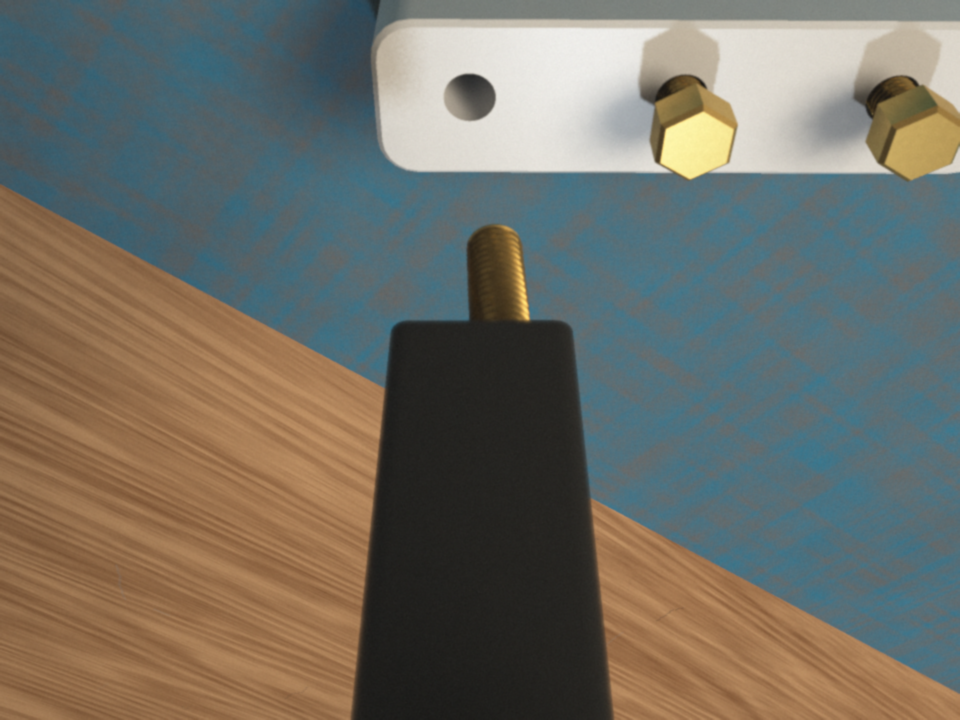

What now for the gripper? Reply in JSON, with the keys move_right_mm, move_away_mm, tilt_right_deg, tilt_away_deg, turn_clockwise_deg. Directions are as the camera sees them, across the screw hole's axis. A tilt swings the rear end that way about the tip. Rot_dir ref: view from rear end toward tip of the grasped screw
{"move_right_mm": -2.9, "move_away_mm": 0.5, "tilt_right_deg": -2, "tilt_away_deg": 0, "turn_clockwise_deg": 0}

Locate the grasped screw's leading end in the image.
[494, 245]

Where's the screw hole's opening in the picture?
[469, 97]

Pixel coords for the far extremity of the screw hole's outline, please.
[469, 121]

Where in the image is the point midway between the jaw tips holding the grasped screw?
[481, 382]

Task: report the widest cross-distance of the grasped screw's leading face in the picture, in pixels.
55 px

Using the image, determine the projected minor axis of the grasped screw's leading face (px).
43 px

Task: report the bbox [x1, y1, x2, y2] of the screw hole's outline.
[443, 73, 495, 121]

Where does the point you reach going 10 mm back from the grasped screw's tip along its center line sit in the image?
[498, 308]

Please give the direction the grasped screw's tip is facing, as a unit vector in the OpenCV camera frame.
[-0.03, -0.70, 0.71]

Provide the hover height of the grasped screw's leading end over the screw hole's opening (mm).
32.2 mm

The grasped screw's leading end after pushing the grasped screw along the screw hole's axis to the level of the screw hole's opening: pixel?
[491, 93]
